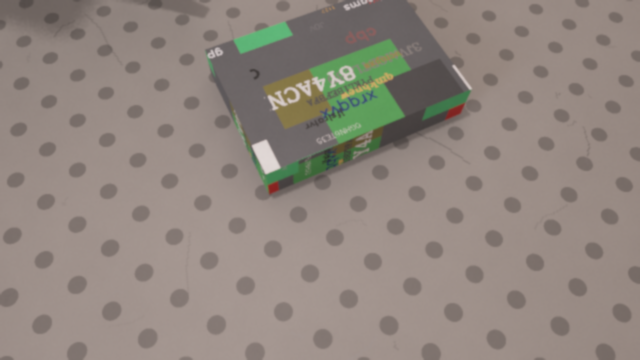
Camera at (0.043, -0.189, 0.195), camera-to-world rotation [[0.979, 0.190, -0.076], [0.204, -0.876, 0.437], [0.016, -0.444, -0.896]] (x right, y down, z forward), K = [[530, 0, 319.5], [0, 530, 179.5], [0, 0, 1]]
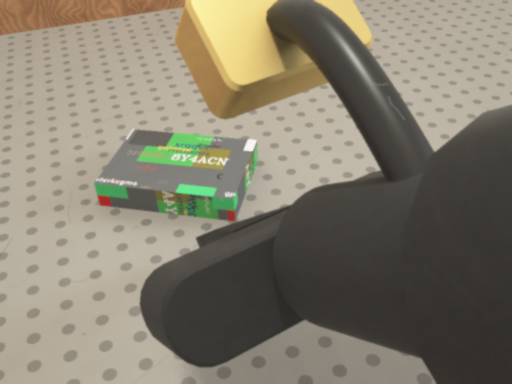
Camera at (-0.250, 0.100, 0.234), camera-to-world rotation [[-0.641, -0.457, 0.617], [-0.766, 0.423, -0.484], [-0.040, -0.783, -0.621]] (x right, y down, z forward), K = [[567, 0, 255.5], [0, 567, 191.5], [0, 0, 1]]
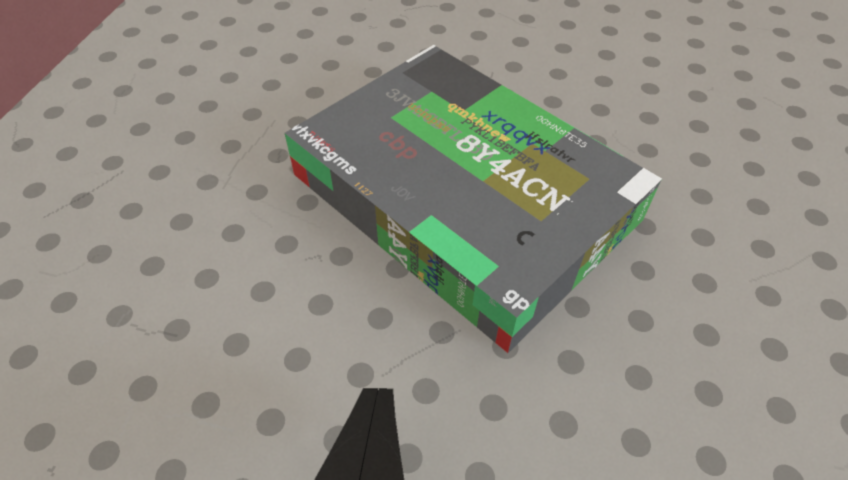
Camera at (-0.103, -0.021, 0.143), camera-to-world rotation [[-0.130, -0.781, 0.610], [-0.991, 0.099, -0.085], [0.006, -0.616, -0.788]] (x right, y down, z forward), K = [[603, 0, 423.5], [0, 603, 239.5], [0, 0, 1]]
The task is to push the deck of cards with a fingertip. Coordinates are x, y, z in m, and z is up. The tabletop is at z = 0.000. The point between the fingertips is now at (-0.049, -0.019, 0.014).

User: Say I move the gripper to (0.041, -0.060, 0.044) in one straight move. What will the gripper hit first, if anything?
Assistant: Nothing
